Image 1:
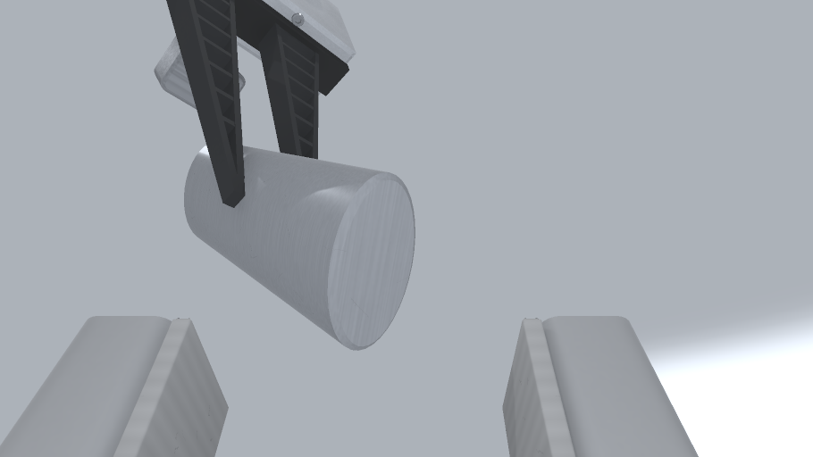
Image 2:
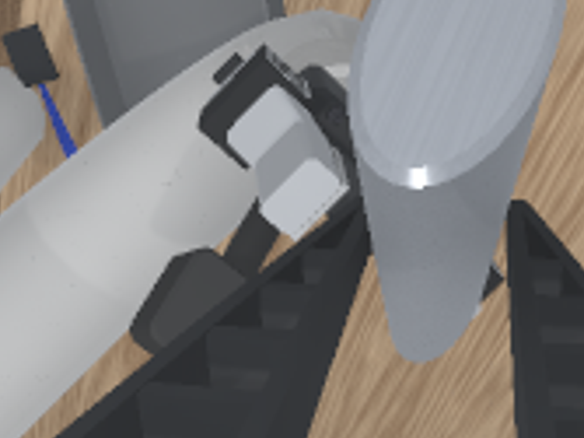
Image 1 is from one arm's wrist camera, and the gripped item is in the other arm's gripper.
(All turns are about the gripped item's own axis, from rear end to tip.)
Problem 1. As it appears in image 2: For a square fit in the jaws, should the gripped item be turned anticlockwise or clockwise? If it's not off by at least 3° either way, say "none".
Anticlockwise

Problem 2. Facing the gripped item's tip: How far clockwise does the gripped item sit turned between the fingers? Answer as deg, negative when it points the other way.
-17

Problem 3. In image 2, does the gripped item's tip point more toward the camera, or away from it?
Away

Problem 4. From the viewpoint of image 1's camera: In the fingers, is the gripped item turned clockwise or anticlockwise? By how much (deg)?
Anticlockwise, 17°
